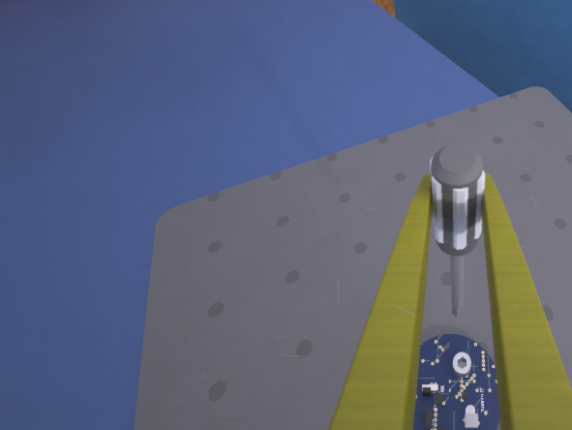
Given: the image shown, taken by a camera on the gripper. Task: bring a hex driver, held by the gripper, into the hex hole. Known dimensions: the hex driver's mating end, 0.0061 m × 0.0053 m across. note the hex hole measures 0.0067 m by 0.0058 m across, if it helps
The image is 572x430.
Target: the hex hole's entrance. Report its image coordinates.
[461, 362]
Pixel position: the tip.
[457, 311]
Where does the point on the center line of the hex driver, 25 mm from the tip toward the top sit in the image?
[457, 290]
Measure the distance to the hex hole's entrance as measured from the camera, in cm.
33.3 cm
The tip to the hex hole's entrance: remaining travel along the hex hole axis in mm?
84 mm
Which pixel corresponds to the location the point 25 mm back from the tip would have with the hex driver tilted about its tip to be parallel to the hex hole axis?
[457, 289]
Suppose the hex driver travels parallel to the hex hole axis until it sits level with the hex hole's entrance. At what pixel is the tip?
[457, 364]
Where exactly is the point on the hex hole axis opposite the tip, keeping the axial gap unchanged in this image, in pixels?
[463, 309]
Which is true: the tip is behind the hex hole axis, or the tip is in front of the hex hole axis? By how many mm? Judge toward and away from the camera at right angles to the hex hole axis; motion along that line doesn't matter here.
1 mm in front
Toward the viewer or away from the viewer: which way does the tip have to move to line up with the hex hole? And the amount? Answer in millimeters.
1 mm away
